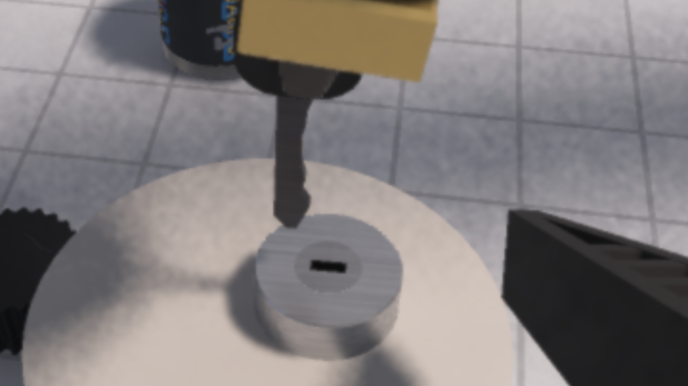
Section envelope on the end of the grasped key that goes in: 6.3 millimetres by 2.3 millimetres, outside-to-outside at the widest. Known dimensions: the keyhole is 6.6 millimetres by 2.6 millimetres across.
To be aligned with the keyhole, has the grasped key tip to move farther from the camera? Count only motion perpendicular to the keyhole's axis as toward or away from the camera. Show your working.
Bottom at (291, 223), keyhole at (328, 266)
Gap along the axis ≈ 10.2 mm
Pushed straight in, it lands at (290, 261)
Its miss has a component of 3.7 px farther from the camera
Scale that way ≈ 4.19 px/mm
Offset = 3.7 / 4.19 = 0.9 mm
Answer: No
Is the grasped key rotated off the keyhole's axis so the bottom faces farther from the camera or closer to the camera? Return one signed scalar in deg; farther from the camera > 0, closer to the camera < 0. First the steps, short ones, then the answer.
If it were straight, the grasped key would be seen about 43° from end-on
It's seen about 40° from end-on
Its upper end leans 43 - 40 = 3° closer to the camera, so its bottom points farther from the camera
Answer: 3
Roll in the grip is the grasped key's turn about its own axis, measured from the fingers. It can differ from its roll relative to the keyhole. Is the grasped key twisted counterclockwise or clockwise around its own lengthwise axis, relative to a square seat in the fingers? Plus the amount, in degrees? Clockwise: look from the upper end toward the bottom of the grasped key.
0°
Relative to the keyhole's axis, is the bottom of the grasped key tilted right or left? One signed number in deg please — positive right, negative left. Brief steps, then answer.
Bottom at (291, 223)
20 mm back along its center line: (295, 143)
If it were straight, that would be at (293, 138)
The difference has a component of 2.0 px right
At about 6.27 px/mm, that's 2.0 / 6.27 = 0.3 mm
Its upper end leans asin(0.3 / 20) = 1° that way, so its bottom points left
Answer: -1
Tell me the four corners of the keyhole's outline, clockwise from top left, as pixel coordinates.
(310, 259), (346, 262), (345, 273), (309, 270)
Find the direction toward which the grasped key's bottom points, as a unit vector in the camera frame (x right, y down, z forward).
[0.00, 0.62, 0.79]
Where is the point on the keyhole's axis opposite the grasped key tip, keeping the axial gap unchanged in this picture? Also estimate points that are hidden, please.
(330, 228)
